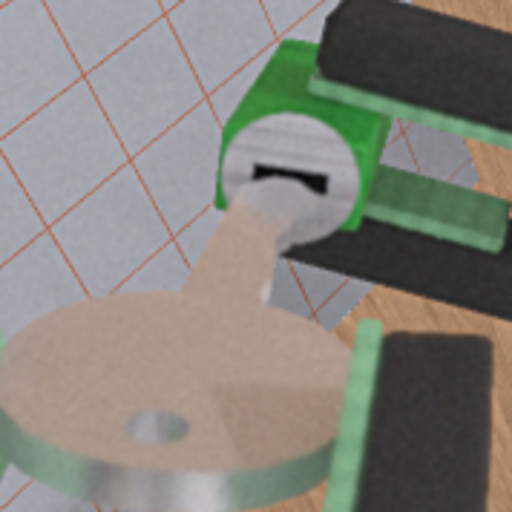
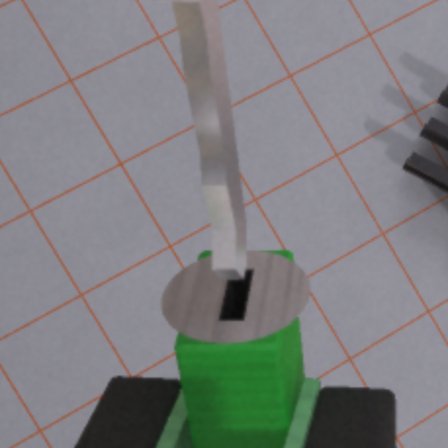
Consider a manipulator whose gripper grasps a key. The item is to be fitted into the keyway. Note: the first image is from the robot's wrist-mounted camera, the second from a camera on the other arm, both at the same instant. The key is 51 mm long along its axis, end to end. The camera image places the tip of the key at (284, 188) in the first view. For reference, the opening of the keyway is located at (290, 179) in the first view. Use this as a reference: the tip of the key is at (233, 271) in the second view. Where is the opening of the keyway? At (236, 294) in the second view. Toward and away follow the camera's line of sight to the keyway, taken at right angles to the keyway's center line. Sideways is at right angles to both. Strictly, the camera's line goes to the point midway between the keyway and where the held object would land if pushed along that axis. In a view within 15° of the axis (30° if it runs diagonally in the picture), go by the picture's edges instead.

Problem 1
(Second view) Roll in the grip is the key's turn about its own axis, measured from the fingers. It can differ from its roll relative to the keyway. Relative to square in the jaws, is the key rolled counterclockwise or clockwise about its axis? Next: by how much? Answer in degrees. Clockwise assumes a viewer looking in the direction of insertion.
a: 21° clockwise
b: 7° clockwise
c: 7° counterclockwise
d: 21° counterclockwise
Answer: b

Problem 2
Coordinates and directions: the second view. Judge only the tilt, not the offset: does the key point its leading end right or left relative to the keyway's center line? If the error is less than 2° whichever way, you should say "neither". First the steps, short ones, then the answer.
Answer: Leading end at (233, 271)
20 mm back along its center line: (204, 66)
If it were straight, that would be at (205, 67)
The difference has a component of 0.7 px left
At about 13.63 px/mm, that's 0.7 / 13.63 = 0.1 mm
Its back end leans asin(0.1 / 20) = 0° that way
So: neither
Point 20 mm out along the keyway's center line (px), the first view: (248, 264)
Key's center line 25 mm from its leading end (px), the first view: (226, 304)
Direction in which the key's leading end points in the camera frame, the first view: [0.00, -0.28, 0.96]
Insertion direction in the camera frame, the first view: [0.00, -0.28, 0.96]
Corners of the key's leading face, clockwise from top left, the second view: (224, 264), (246, 264), (243, 279), (220, 279)
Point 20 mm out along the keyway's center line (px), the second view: (209, 96)
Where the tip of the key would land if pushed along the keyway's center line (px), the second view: (236, 293)
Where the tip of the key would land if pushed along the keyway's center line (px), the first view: (289, 179)

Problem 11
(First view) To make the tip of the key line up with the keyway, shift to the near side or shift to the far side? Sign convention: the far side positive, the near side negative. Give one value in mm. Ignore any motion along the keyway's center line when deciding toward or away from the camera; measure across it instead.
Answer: -0.1
